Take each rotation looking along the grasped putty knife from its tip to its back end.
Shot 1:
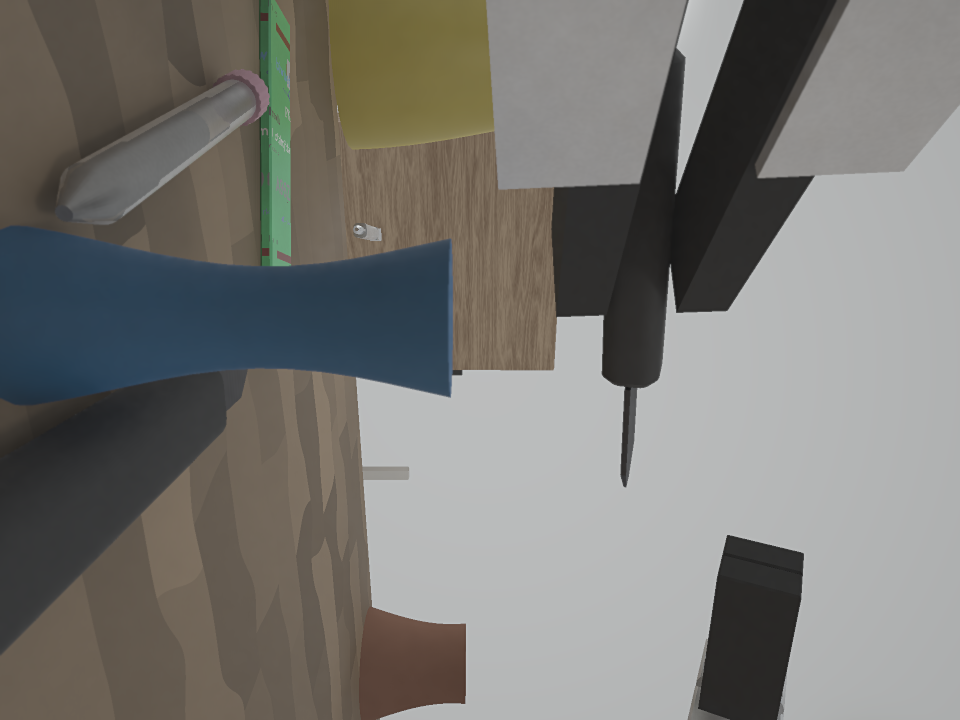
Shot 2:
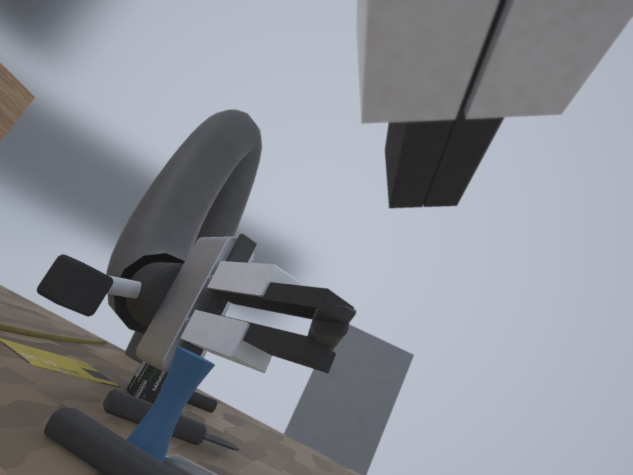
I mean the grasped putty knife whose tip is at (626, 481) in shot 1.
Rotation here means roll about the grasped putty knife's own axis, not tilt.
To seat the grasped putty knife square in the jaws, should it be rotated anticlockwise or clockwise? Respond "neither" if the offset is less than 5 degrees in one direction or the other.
Clockwise
